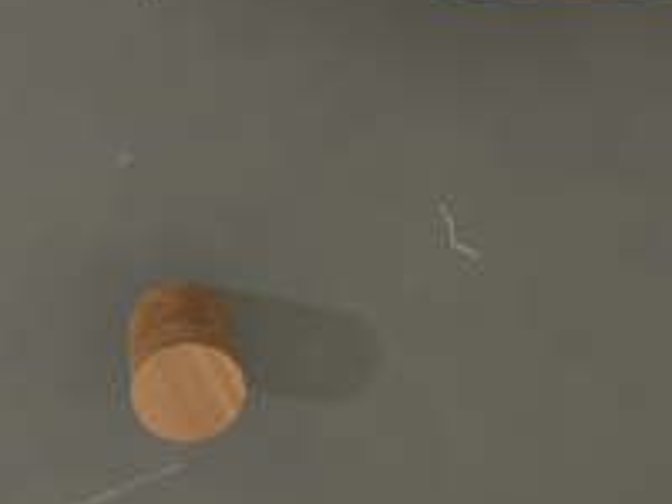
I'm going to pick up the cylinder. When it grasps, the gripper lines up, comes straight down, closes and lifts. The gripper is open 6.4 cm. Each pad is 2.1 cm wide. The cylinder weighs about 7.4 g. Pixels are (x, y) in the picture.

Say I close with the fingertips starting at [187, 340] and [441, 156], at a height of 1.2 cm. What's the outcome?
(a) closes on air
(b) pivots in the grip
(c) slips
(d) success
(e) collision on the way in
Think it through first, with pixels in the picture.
Way in: a finger hits the cylinder at [141, 365].
Answer: e
